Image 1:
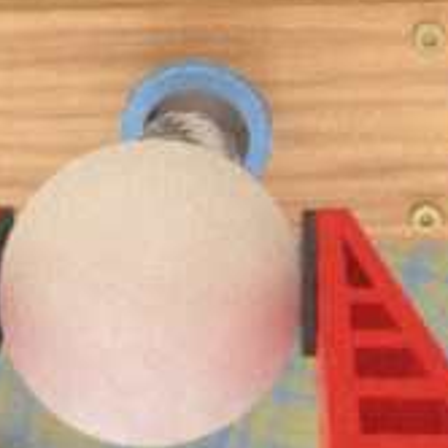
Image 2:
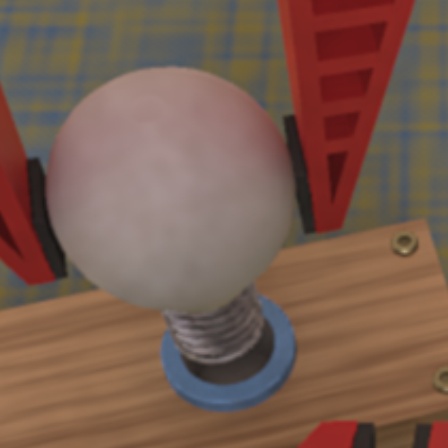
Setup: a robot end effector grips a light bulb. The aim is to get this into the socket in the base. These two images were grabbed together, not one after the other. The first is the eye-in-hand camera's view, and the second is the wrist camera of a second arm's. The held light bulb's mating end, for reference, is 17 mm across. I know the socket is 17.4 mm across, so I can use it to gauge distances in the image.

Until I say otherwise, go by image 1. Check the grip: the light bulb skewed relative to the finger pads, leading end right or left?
right

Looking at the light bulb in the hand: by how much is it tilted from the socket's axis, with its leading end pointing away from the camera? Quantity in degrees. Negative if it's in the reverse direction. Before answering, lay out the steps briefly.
If it were straight, the light bulb would be seen about 27° from end-on
It's seen about 26° from end-on
Its back end leans 27 - 26 = 1° closer to the camera, so its leading end points farther from the camera
Final answer: 1

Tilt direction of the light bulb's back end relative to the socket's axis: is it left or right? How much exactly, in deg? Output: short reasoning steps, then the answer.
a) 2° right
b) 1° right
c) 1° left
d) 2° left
Leading end at (187, 158)
50 mm back along its center line: (139, 338)
If it were straight, that would be at (151, 347)
The difference has a component of 13.5 px left
At about 8.46 px/mm, that's 13.5 / 8.46 = 1.6 mm
Its back end leans asin(1.6 / 50) = 2° that way, so its leading end points right
Final answer: d
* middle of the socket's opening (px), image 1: (195, 139)
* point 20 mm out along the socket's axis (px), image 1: (184, 199)
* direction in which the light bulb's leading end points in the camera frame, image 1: [0.05, -0.38, 0.92]
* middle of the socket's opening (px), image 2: (227, 344)
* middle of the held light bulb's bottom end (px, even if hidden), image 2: (218, 326)
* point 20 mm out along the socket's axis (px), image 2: (211, 283)
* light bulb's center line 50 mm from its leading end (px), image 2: (158, 144)
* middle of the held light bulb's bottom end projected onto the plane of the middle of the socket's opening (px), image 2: (223, 346)
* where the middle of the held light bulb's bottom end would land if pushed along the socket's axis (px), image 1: (190, 140)
